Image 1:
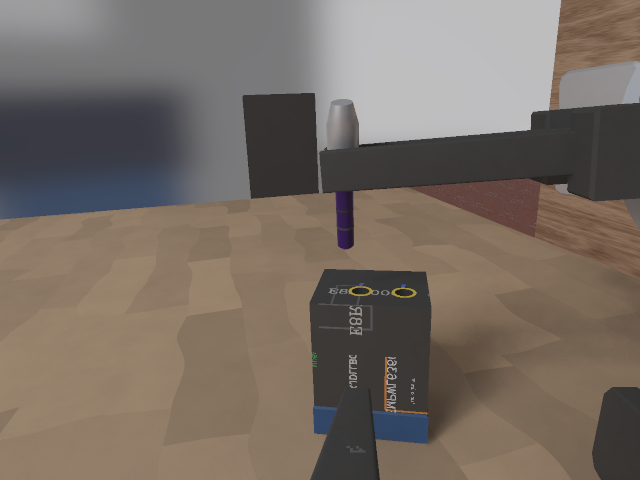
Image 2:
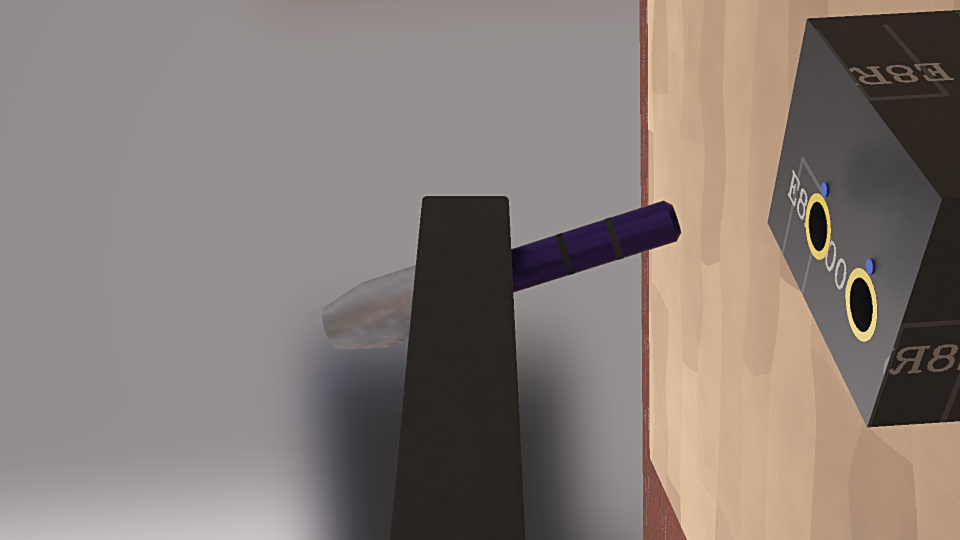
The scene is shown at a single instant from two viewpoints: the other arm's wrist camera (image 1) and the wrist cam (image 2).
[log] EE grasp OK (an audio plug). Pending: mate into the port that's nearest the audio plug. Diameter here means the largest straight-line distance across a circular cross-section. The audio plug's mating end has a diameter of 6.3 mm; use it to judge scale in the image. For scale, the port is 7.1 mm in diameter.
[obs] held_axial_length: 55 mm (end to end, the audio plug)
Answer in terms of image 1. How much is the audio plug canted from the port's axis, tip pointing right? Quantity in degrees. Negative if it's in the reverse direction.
0

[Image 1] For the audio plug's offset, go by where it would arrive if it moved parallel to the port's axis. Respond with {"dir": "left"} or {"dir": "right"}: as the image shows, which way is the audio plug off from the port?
{"dir": "left"}

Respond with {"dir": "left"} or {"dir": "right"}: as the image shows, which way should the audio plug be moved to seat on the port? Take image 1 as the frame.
{"dir": "right"}

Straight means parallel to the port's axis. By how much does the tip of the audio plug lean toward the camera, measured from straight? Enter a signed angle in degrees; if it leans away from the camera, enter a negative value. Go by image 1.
-17°

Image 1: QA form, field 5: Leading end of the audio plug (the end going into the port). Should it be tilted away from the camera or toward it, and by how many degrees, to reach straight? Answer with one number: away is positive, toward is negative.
-17°

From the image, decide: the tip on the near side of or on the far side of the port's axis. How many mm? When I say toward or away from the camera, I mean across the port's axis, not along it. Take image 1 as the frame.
0.6 mm to the near side

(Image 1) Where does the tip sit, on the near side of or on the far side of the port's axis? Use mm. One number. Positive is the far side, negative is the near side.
-0.6
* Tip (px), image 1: (345, 246)
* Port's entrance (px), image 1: (360, 291)
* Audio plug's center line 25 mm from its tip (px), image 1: (344, 187)
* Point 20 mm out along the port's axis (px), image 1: (360, 242)
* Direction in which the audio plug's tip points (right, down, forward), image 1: [0.06, 0.83, 0.56]
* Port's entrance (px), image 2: (818, 226)
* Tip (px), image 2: (676, 218)
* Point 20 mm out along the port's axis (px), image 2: (678, 235)
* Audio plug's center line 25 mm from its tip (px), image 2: (514, 270)
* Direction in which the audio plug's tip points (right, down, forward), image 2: [0.94, -0.30, -0.14]
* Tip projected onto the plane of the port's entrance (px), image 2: (804, 211)
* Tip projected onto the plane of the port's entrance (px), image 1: (346, 291)
